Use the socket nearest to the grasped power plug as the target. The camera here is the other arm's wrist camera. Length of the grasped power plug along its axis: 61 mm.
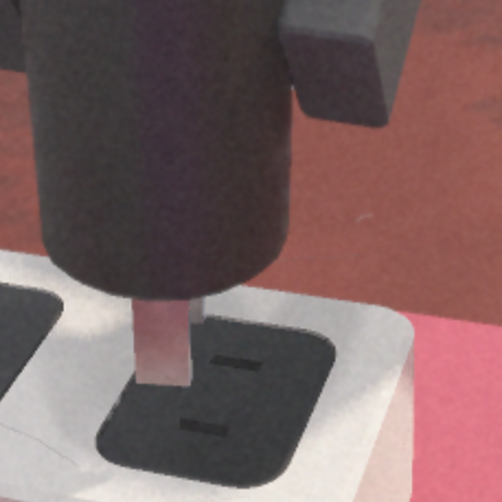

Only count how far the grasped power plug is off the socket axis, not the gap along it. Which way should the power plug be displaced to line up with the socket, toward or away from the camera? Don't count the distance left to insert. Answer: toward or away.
away
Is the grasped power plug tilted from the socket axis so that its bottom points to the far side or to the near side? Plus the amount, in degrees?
2.4° to the near side
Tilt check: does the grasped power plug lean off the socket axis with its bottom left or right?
left
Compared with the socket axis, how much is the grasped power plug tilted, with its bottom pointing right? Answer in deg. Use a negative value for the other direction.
-4.4
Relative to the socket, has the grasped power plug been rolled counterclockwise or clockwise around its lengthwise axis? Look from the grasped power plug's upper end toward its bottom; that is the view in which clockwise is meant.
counterclockwise
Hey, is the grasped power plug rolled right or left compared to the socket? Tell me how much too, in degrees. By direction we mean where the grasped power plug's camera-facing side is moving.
13.3° right
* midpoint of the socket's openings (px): (219, 394)
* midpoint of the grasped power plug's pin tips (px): (171, 351)
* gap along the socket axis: 9.1 mm
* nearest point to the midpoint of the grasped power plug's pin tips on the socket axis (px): (213, 337)
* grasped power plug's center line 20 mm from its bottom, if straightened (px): (153, 210)
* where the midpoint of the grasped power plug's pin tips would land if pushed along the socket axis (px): (178, 408)
